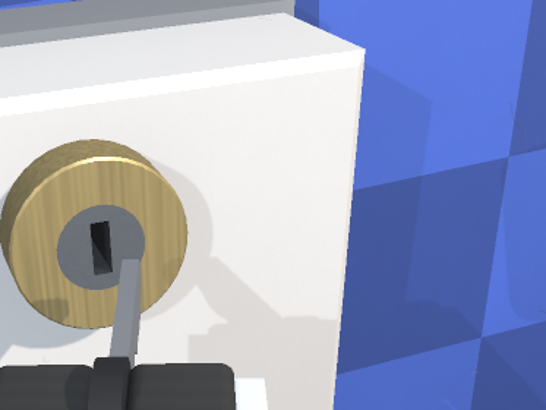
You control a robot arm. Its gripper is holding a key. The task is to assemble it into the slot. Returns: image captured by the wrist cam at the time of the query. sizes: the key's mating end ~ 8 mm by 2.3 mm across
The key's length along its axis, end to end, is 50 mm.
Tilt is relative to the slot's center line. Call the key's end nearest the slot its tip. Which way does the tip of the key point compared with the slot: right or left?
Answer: Right

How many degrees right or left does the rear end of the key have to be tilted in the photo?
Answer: 20° right.

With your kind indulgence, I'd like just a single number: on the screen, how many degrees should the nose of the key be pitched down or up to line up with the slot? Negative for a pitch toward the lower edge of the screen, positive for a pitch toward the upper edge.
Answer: -2°

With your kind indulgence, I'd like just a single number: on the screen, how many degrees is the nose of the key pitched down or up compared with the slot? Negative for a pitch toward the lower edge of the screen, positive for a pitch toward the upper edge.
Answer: +2°

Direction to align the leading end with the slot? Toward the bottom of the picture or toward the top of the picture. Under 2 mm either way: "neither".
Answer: neither

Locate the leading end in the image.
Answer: x=133, y=274

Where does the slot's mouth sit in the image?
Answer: x=101, y=248

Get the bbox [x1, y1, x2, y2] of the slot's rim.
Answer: [89, 220, 112, 275]

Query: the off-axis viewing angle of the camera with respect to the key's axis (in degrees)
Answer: 28°

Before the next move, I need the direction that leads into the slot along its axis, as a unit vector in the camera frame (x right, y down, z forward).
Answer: [-0.29, -0.53, 0.80]

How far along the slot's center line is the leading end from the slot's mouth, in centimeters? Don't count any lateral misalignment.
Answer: 1.03 cm

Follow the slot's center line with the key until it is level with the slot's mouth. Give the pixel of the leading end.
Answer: x=113, y=246

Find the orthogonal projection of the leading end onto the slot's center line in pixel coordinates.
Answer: x=120, y=277

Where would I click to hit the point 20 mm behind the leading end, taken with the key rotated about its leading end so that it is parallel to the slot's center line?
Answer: x=179, y=341

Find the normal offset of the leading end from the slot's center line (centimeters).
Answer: 0.19 cm
